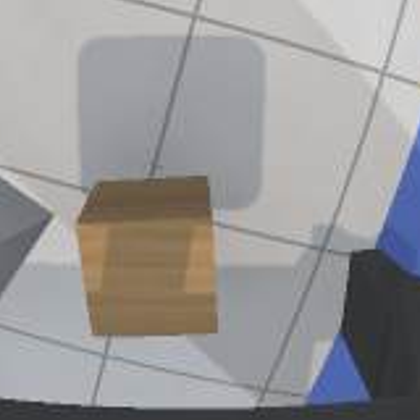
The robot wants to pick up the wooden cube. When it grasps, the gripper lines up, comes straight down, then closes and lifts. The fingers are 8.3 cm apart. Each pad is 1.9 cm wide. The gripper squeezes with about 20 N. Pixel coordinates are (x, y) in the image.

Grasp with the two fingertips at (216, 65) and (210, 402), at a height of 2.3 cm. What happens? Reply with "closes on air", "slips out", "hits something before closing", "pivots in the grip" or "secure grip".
secure grip
